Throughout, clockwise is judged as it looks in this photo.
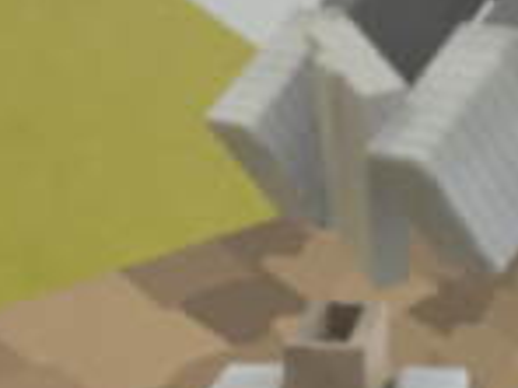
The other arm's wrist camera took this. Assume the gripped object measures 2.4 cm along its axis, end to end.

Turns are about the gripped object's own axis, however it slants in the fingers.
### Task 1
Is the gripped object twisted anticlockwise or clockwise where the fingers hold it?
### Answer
clockwise
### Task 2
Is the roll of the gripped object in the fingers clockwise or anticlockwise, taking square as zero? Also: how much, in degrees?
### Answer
clockwise, 25.2°
